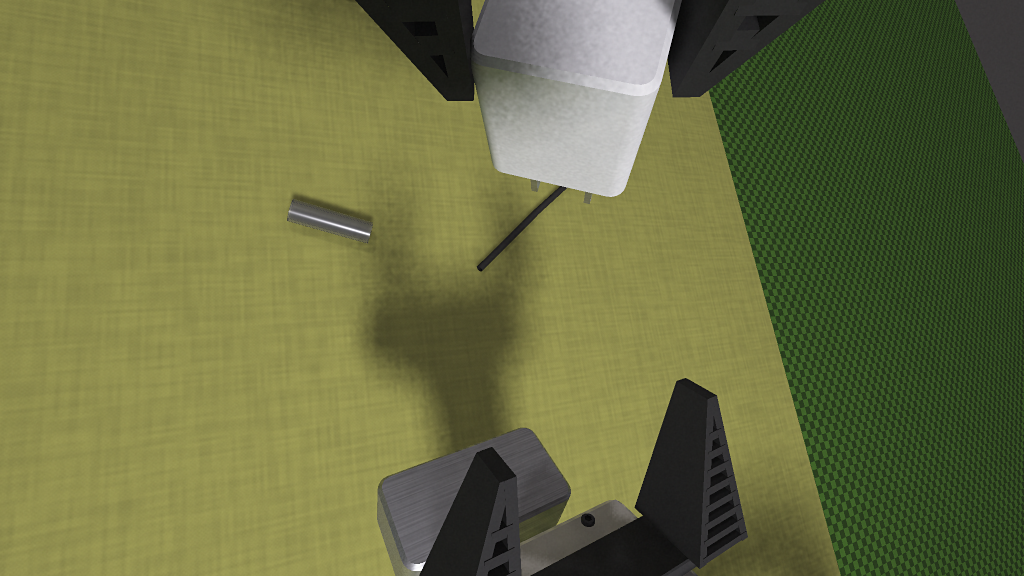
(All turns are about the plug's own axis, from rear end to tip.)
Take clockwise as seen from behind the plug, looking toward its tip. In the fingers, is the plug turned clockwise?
Yes
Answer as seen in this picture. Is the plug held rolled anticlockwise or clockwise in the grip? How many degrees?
Clockwise, 17.0°
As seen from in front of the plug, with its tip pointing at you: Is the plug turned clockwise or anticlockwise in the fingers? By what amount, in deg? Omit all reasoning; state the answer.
Anticlockwise, 17.0°
